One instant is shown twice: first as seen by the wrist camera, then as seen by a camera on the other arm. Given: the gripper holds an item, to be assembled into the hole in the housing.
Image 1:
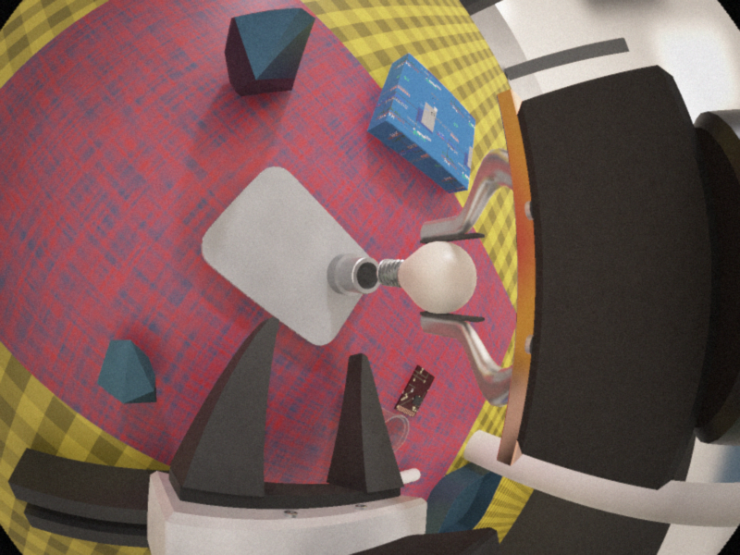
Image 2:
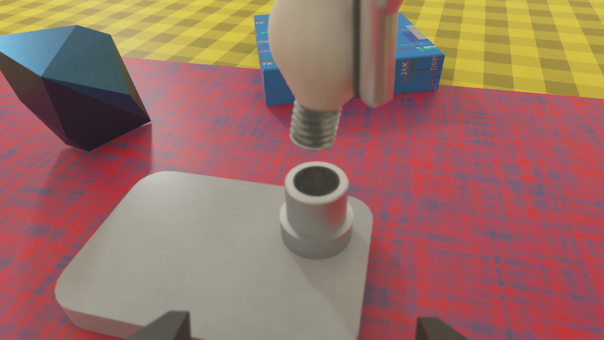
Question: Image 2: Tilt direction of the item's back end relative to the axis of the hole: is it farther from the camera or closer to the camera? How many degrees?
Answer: 2° farther
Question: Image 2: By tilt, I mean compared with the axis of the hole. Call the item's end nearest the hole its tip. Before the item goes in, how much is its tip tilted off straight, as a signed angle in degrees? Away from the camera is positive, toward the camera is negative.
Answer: -2°
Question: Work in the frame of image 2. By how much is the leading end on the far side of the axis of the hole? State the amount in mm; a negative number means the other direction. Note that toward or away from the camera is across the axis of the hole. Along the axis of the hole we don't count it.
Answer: 1.6
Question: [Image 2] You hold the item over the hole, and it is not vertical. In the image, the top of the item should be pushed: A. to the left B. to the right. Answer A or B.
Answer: A
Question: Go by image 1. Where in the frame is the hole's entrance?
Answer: (367, 275)
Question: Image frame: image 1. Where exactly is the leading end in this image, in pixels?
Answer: (384, 272)
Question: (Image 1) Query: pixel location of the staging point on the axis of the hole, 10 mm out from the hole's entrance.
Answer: (381, 276)
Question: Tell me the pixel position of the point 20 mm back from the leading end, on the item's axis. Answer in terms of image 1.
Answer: (423, 275)
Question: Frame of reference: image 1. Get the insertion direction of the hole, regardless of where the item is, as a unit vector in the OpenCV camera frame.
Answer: [-0.61, -0.04, 0.79]
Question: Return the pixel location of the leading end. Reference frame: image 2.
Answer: (311, 139)
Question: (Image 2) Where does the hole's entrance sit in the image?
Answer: (316, 180)
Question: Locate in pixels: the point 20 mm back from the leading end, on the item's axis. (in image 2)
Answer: (324, 66)
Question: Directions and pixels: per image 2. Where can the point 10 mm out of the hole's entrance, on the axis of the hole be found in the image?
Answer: (316, 151)
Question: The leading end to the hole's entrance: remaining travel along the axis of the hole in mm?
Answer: 12.7 mm
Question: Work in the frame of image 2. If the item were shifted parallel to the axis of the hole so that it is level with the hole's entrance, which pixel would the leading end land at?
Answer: (312, 176)
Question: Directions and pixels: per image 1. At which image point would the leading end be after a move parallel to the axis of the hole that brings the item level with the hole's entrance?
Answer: (367, 271)
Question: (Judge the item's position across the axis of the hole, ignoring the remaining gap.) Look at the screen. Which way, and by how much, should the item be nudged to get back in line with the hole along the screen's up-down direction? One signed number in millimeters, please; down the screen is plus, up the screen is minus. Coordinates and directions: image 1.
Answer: +2.0 mm
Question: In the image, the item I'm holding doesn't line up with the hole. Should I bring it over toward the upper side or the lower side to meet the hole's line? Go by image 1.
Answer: lower
